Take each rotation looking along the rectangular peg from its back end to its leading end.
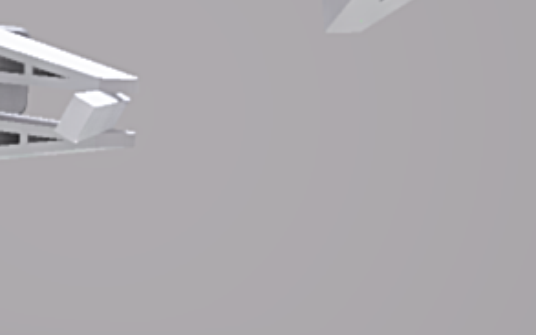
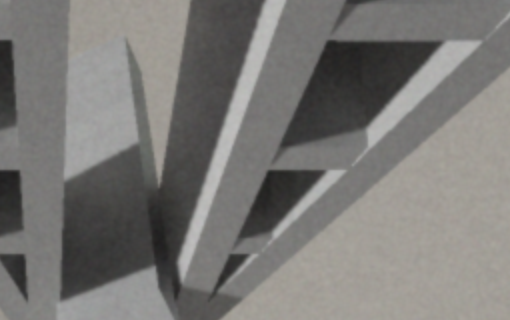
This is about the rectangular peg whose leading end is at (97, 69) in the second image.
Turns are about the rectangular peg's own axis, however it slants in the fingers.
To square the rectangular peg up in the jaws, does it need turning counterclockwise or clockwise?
Clockwise
